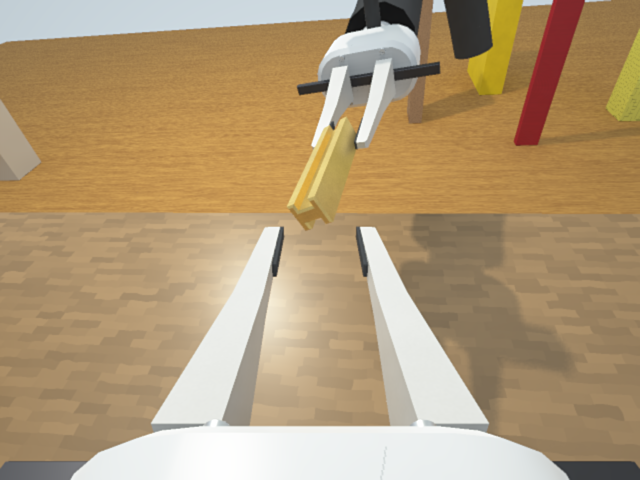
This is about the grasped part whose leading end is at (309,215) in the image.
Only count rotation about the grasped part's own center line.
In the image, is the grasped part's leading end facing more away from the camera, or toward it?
toward
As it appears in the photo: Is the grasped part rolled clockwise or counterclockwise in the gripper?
counterclockwise
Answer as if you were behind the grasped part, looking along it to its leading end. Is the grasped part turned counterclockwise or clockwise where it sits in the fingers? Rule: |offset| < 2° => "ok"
clockwise
